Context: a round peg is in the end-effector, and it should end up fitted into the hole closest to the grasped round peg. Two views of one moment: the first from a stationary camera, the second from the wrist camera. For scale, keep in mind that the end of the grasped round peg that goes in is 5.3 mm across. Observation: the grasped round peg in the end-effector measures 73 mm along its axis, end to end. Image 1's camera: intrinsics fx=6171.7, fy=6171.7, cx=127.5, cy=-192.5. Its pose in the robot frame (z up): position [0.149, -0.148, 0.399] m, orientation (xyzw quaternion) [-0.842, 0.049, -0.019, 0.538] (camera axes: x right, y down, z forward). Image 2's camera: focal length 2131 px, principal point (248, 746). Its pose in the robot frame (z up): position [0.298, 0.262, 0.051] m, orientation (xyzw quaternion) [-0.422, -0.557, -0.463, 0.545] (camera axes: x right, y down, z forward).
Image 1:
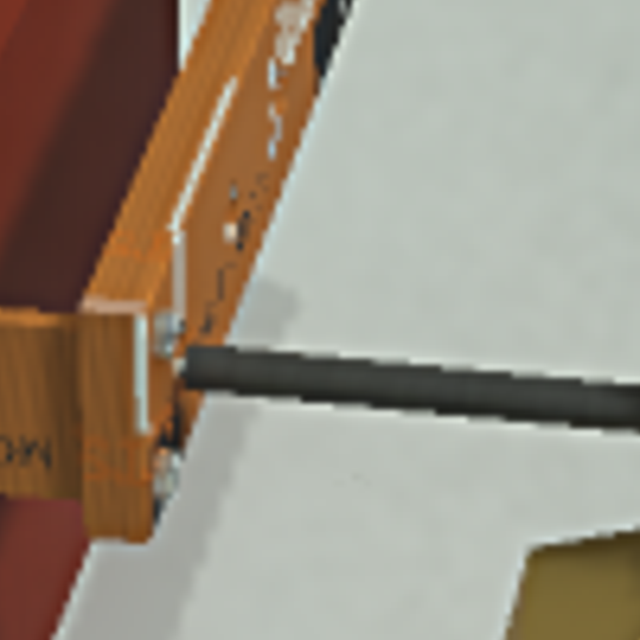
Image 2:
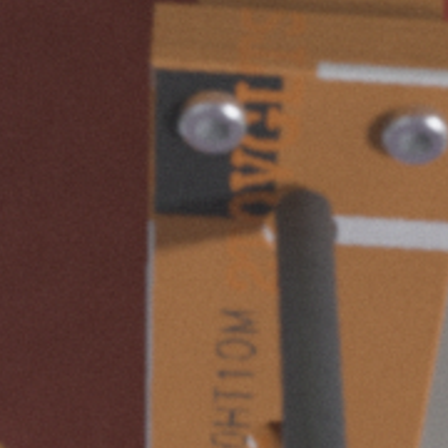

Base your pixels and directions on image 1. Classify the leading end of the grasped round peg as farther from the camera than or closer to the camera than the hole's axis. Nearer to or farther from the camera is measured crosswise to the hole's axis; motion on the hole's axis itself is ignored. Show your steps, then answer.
Image 1: tip at (187, 366), hole at (181, 348)
Image 2: tip at (303, 212), hole at (300, 231)
Let g be the gap along the axis, d the offset away from image 1's camera, and s the offset downward in image 1
s ≈ 2.0 mm
In image 1 it looks 0.9 mm out along the axis: 0.98 g + 0.17 d = 0.9
In image 2 it looks 0.2 mm across the axis (right is positive): -0.55 d - 0.84 s = 0.2
Solving: g = 1.5 mm, d = -3.4 mm
Answer: closer
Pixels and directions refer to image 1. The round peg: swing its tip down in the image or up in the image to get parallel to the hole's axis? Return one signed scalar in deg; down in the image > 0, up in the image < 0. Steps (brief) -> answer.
Tip at (187, 366)
30 mm back along its center line: (451, 391)
If it were straight, that would be at (457, 389)
The difference has a component of 2.4 px down in the image
At about 9.23 px/mm, that's 2.4 / 9.23 = 0.3 mm
Its tail end leans asin(0.3 / 30) = 1° that way, so its tip points up in the image
Answer: 1
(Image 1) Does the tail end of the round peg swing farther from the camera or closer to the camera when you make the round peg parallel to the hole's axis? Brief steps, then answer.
If it were straight, the round peg would be seen about 80° from end-on
It's seen about 74° from end-on
Its tail end leans 80 - 74 = 6° closer to the camera, so its tip points farther from the camera
Answer: farther
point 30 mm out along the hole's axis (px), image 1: (450, 370)
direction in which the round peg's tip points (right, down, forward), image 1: [-0.95, -0.06, 0.30]
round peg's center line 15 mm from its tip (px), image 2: (309, 328)
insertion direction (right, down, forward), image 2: [0.04, -0.87, 0.50]
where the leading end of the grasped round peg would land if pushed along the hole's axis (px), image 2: (303, 200)
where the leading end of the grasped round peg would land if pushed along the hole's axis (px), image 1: (174, 365)
